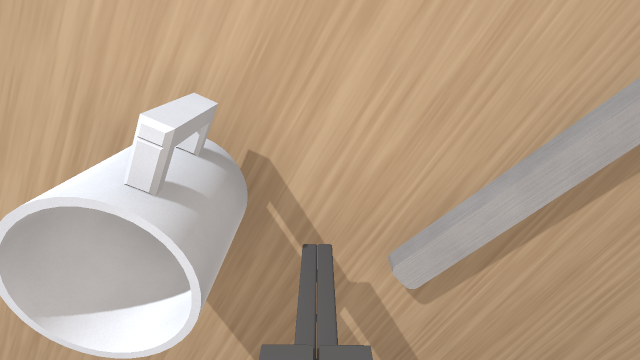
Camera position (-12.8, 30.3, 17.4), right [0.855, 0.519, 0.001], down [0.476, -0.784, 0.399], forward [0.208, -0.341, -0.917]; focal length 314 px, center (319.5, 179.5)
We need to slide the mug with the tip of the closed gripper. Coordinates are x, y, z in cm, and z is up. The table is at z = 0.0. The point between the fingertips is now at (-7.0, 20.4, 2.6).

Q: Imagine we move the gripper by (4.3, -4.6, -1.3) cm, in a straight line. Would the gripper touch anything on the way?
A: No

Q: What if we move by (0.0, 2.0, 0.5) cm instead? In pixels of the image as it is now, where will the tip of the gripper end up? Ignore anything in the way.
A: (335, 240)

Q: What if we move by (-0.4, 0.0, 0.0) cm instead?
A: (311, 256)

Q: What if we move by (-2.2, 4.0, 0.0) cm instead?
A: (321, 188)
